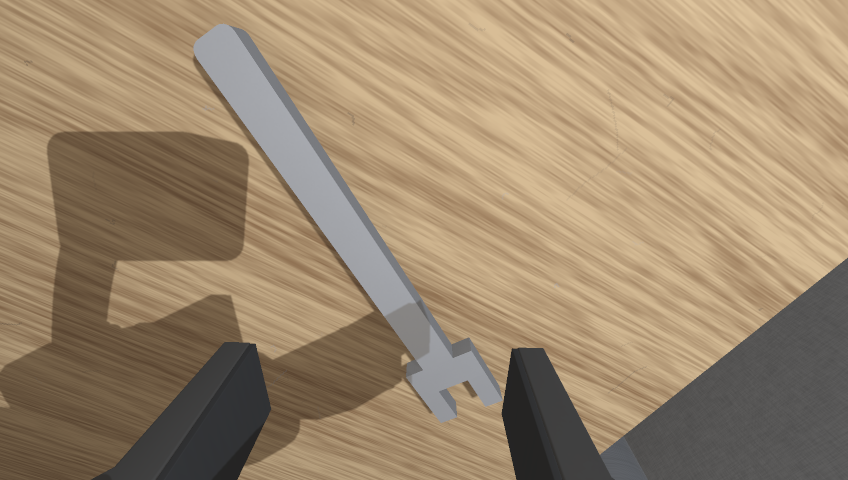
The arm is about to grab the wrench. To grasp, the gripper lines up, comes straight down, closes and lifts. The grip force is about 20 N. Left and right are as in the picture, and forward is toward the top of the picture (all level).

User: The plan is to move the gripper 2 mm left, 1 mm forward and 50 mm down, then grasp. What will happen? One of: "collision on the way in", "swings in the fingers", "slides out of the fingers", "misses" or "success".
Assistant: success
